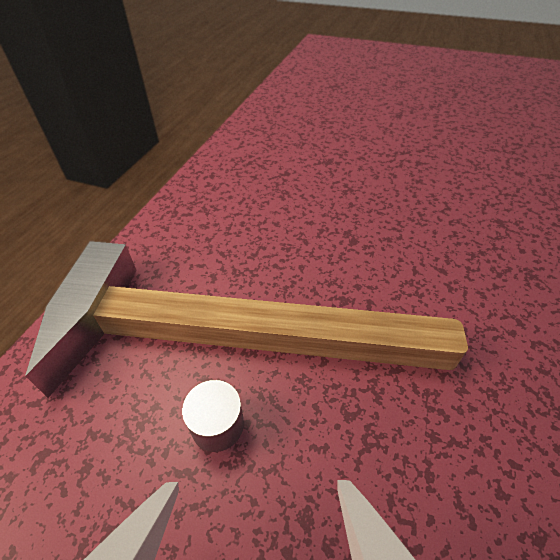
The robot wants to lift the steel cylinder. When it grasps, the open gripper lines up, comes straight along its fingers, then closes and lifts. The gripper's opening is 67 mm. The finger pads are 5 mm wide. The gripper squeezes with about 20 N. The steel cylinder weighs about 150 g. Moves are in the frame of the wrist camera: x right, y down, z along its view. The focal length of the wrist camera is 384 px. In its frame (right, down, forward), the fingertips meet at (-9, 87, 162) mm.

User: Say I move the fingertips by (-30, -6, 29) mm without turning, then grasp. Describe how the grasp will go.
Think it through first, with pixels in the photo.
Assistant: Open fingertips: (133, 442) and (267, 440)
Their height above the table: 29 mm
Way in: clear.
Between the pads: nothing. They close 5 mm short of it.
Answer: The fingers miss it, and close on air.

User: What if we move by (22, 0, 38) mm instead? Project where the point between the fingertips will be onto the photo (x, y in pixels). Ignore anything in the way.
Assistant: (305, 446)
